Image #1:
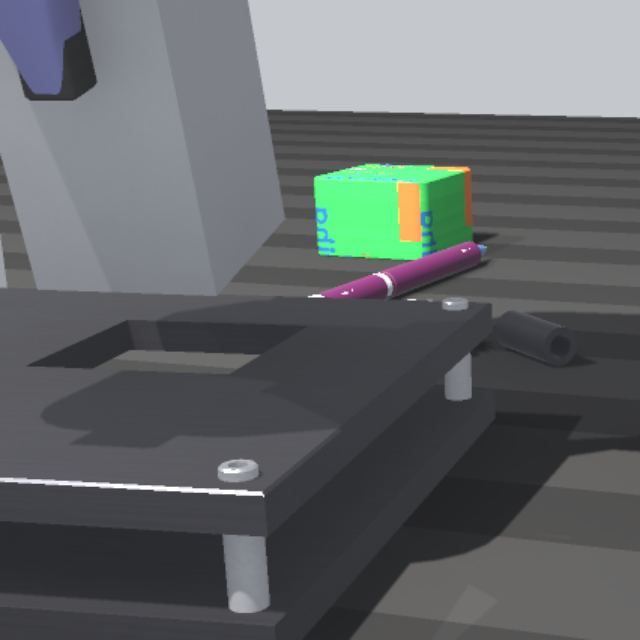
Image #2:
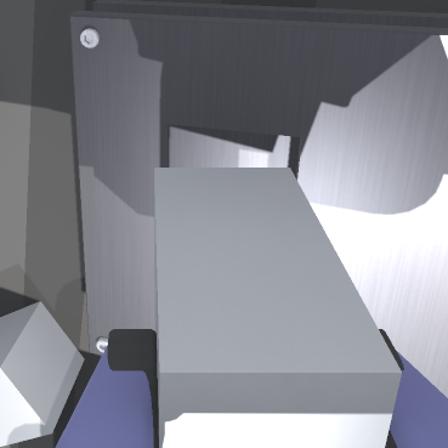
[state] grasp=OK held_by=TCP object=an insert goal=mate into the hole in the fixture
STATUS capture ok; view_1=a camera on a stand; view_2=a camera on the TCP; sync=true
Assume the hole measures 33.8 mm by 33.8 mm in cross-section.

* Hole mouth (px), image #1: [174, 344]
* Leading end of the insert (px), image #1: [166, 252]
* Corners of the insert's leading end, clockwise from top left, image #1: [37, 289], [121, 214], [285, 218], [216, 296]
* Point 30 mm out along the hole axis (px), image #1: [156, 160]
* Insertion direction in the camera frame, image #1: [0.01, 0.95, 0.30]
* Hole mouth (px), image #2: [227, 190]
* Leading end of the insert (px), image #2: [218, 224]
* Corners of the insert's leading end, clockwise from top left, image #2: [154, 167], [290, 167], [278, 277], [153, 277]
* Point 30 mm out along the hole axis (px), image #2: [211, 268]
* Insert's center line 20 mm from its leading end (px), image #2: [233, 288]
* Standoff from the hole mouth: 15 mm
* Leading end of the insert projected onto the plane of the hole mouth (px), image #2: [225, 189]
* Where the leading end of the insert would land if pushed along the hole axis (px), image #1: [175, 344]
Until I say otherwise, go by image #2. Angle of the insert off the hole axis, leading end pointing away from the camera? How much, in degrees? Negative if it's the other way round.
2
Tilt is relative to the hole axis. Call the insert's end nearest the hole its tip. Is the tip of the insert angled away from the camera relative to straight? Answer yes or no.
yes
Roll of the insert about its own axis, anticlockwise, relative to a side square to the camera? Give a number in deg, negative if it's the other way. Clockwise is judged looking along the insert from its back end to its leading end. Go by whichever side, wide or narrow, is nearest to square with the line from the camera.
-13
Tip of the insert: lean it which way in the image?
Right
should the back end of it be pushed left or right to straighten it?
left
